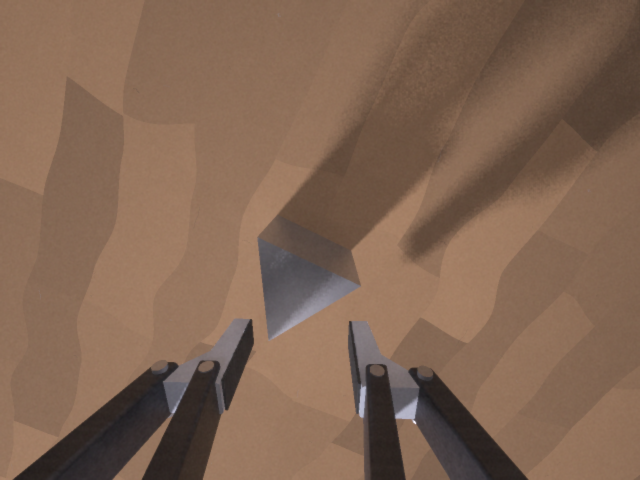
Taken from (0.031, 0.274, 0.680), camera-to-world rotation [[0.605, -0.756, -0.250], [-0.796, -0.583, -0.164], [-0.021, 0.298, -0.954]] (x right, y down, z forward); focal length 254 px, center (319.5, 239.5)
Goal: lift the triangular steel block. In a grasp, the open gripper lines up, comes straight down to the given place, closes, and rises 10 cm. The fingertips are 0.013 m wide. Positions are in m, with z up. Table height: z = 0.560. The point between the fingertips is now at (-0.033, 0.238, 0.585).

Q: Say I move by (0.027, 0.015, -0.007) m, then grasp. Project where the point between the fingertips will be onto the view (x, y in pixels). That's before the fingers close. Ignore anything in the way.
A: (310, 262)

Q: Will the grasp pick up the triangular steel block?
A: Yes

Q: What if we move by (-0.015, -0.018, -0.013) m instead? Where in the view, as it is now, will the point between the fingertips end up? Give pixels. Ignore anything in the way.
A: (314, 354)

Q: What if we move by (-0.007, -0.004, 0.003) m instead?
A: (298, 351)
